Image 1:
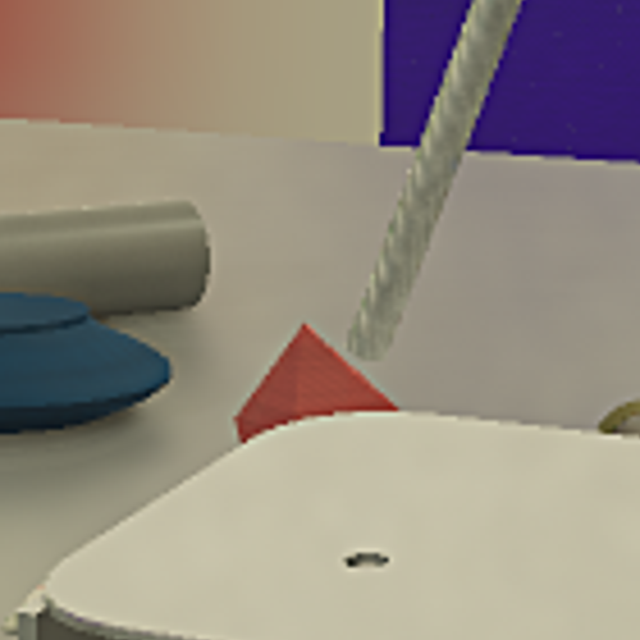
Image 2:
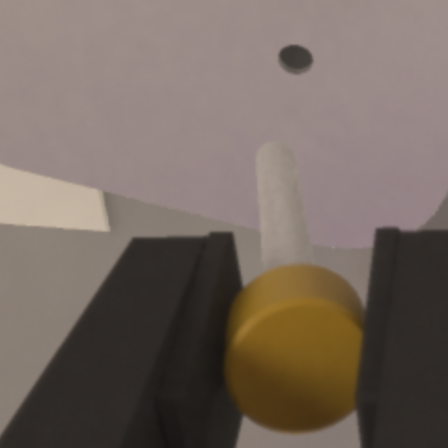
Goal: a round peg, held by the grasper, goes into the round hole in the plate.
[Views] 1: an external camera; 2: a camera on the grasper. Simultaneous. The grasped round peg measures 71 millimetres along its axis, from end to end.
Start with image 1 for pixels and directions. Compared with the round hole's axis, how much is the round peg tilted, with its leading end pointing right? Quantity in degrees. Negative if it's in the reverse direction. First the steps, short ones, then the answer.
Leading end at (366, 349)
30 mm back along its center line: (441, 148)
If it were straight, that would be at (357, 119)
The difference has a component of 82.4 px right
At about 8.27 px/mm, that's 82.4 / 8.27 = 10.0 mm
Its tail end leans asin(10.0 / 30) = 19° that way, so its leading end points left
Answer: -19
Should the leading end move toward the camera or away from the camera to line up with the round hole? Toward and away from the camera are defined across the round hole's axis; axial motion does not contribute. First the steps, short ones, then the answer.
Image 1: leading end at (366, 349), round hole at (366, 560)
Image 2: leading end at (275, 159), round hole at (295, 59)
Let g be the gap along the axis, d the offset away from image 1's camera, and s the offset to the right in image 1
s ≈ 1.0 mm
In image 1 it looks 26.9 mm out along the axis: 0.94 g + 0.35 d = 26.9
In image 2 it looks 0.4 mm across the axis (right is positive): -0.92 d - 0.39 s = 0.4
Solving: g = 28.9 mm, d = -0.9 mm
Answer: Away
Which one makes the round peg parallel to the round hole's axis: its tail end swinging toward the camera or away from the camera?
Away
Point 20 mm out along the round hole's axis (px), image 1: (360, 415)
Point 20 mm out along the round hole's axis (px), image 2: (279, 129)
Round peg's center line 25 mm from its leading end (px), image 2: (282, 210)
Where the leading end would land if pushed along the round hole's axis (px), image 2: (299, 53)
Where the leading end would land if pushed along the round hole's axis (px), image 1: (374, 562)
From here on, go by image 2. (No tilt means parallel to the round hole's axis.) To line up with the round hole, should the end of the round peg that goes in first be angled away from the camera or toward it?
toward
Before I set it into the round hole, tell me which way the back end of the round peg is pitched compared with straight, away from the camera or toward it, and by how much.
Toward the camera by 23°
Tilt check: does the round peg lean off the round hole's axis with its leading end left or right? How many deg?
Left, 5°
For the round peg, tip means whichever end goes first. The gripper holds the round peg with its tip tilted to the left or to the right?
The tip is tilted to the left.
